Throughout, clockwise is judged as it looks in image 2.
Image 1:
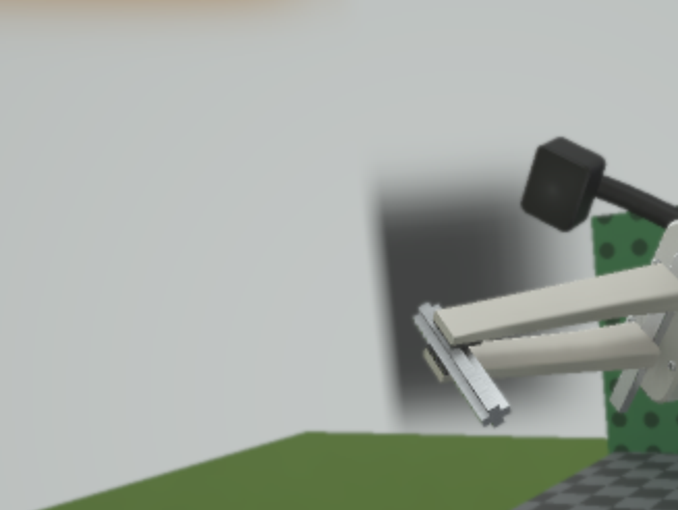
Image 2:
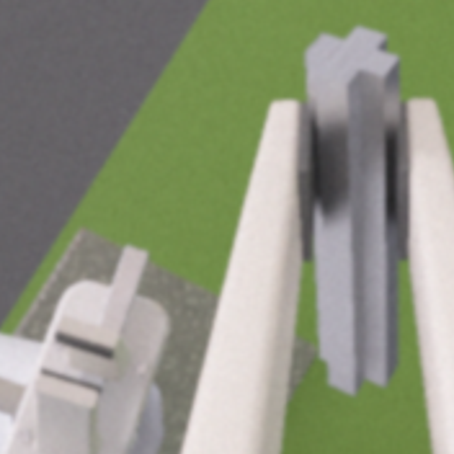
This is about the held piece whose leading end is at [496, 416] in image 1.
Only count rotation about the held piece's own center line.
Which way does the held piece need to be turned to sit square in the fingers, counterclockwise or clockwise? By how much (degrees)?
Counterclockwise, 27.7°
